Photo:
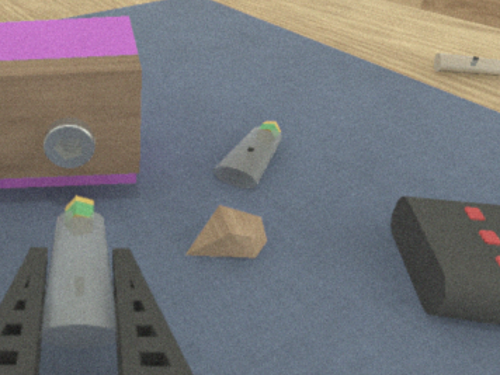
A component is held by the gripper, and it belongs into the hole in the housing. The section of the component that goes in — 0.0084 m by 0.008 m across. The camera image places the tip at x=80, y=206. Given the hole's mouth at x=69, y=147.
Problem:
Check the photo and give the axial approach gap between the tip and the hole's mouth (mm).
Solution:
29.0 mm

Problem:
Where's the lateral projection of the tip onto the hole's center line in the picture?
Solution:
x=66, y=201

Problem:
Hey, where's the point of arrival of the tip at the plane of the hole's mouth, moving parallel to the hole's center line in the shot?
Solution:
x=81, y=153

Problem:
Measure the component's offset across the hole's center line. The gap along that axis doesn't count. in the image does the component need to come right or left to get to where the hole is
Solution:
left

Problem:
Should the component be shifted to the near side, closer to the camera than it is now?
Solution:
Yes

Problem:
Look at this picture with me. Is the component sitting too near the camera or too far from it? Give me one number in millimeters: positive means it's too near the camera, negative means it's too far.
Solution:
-2.0 mm

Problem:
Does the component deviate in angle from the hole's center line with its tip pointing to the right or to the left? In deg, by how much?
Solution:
0.0°
